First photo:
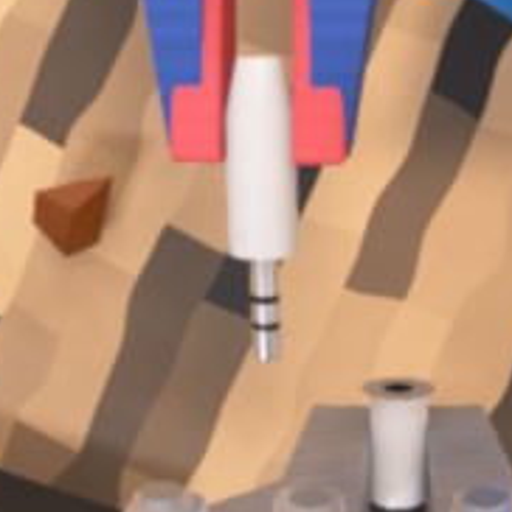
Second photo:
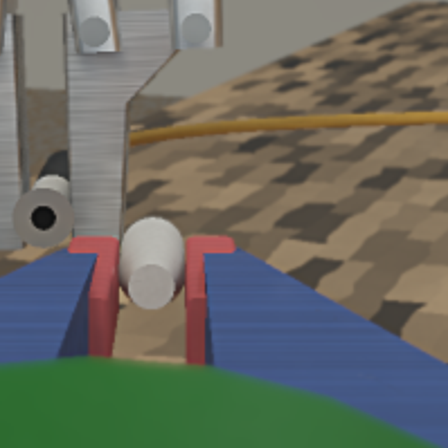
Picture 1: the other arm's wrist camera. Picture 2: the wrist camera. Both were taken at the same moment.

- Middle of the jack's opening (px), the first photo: [398, 388]
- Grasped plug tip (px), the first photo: [267, 359]
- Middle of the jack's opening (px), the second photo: [43, 218]
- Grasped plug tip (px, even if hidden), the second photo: [153, 229]
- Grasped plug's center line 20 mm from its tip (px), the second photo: [152, 257]
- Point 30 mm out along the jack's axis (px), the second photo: [21, 269]
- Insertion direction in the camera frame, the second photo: [0.00, -0.13, 0.99]
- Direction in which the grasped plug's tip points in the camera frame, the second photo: [-0.01, -0.08, 1.00]
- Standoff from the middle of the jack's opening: 3.1 mm
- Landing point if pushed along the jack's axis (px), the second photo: [153, 225]
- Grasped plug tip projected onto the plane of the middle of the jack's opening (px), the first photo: [268, 382]
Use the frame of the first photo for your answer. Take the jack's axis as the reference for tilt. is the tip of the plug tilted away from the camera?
yes
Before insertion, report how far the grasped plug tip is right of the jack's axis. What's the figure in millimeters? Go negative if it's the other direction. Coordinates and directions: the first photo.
-16.1
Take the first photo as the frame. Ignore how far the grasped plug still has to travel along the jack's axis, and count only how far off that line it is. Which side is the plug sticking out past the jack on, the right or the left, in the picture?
left
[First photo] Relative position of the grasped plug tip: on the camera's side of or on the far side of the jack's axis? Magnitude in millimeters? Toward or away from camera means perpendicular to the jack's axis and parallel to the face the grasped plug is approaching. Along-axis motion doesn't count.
2.7 mm to the far side
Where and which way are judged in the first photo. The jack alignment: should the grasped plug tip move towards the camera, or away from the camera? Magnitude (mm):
2.7 mm towards
